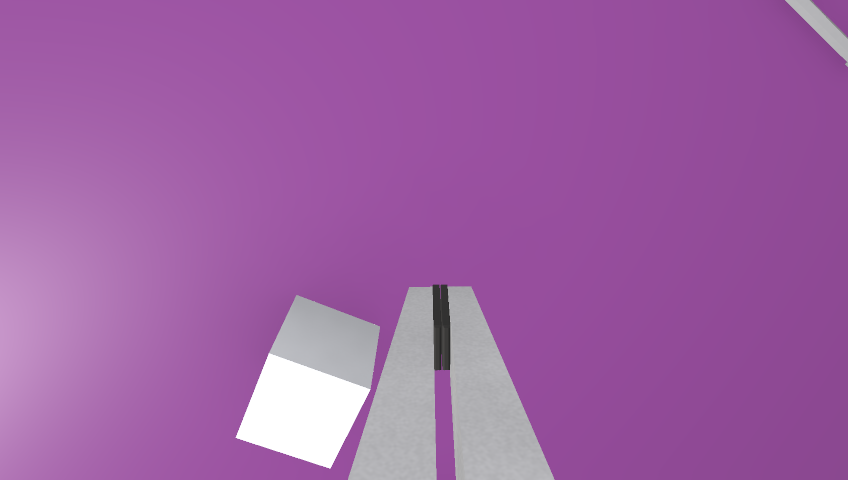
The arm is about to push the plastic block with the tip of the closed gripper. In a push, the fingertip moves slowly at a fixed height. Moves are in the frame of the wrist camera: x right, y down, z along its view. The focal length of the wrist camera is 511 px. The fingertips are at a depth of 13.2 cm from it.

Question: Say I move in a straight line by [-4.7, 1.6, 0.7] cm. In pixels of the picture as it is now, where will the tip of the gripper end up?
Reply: [267, 360]

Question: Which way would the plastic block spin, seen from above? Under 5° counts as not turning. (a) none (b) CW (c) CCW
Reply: c
